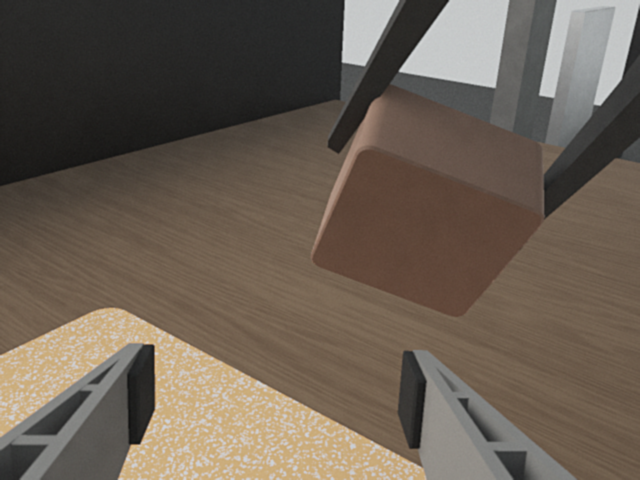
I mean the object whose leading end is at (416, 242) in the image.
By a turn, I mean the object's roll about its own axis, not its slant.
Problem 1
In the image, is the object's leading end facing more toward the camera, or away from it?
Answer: toward
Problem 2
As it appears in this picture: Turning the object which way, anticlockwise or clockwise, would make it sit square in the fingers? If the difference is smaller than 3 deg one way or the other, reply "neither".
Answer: clockwise
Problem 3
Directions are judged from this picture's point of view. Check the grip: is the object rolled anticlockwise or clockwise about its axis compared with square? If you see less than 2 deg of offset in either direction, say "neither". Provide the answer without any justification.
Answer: anticlockwise
